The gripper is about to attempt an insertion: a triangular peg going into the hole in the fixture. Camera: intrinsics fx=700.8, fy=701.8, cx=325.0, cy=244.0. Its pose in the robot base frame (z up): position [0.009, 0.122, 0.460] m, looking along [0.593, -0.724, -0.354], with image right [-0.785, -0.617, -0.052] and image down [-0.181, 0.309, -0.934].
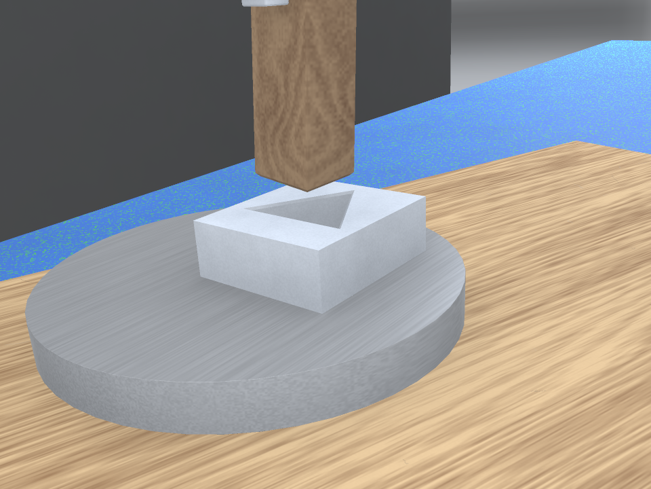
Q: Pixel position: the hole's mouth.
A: [312, 208]
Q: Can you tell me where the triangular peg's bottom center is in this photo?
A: [305, 180]
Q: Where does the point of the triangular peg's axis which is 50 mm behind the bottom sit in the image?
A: [304, 46]
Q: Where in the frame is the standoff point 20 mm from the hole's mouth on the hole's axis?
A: [309, 157]
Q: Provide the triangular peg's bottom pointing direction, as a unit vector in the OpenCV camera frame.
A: [0.00, 0.96, 0.28]
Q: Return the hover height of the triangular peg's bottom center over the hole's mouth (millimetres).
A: 10.3 mm
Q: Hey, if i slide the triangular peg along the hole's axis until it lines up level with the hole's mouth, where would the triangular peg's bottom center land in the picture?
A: [307, 206]
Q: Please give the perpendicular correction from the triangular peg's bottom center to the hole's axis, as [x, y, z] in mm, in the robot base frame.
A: [-3.2, 0.8, 0.0]
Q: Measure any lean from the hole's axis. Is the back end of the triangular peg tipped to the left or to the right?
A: right
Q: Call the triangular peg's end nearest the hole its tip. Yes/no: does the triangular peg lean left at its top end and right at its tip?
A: no
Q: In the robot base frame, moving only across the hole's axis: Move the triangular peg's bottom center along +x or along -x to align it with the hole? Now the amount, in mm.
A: -x, 3.2 mm
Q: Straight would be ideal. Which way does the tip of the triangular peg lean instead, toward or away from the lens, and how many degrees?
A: Toward the lens, 4.1°
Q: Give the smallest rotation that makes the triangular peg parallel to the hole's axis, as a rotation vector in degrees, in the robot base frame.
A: [-5, 0, 0]
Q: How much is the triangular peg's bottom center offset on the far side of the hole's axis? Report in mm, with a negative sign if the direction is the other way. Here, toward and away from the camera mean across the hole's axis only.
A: +2.7
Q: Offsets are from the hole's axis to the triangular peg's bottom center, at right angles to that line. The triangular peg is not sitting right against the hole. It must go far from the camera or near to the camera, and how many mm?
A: Near to the camera, by 2.7 mm.
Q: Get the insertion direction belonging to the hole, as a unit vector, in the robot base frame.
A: [0.00, 0.00, -1.00]
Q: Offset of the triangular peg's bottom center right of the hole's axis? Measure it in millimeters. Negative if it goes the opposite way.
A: -1.9
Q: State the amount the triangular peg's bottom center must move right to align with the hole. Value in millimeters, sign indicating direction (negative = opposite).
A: +1.9
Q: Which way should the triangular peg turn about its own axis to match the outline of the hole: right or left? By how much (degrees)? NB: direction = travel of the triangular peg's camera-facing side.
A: right, 18.5 degrees
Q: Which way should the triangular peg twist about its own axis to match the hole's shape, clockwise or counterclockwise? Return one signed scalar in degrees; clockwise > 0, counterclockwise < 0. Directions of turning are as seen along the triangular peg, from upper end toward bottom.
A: -18.5
